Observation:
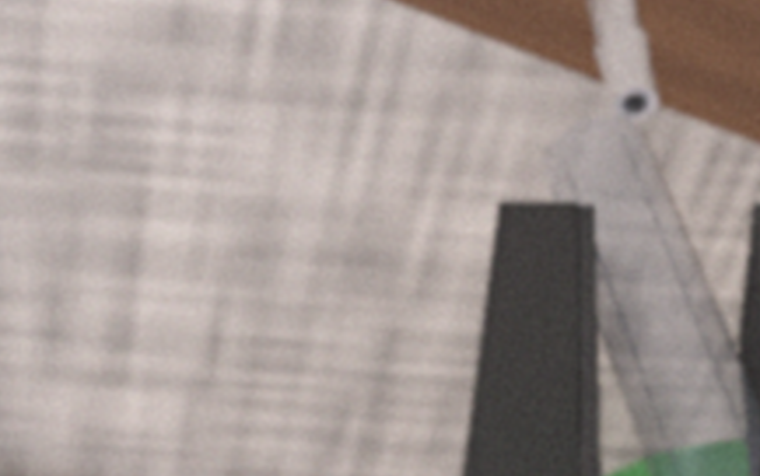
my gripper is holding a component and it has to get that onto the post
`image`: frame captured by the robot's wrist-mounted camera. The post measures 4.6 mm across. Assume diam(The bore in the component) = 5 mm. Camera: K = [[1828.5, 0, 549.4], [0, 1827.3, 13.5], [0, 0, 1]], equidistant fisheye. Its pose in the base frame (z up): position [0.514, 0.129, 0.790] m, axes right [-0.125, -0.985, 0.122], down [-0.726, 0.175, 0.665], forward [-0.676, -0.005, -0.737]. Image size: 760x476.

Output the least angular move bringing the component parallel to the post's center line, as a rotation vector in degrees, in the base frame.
[-7, 0, 0]

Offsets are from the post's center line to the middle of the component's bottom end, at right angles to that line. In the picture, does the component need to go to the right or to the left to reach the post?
It needs to go to the right.

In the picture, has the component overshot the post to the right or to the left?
It has overshot to the left.

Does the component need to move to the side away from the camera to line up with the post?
Yes

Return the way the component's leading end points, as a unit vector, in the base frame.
[0.00, 0.13, -0.99]

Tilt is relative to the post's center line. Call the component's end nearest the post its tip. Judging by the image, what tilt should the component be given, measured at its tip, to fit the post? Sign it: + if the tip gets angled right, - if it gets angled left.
7.5°

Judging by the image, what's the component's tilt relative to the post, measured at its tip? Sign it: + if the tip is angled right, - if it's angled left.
-7.5°

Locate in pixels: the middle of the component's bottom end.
(594,153)

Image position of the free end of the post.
(635,103)

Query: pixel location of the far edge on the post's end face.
(638,118)

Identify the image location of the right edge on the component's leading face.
(646,136)

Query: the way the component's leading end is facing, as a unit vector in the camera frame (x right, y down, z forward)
[-0.25, -0.64, 0.73]

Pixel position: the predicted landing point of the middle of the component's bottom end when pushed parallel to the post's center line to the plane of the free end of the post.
(581,84)
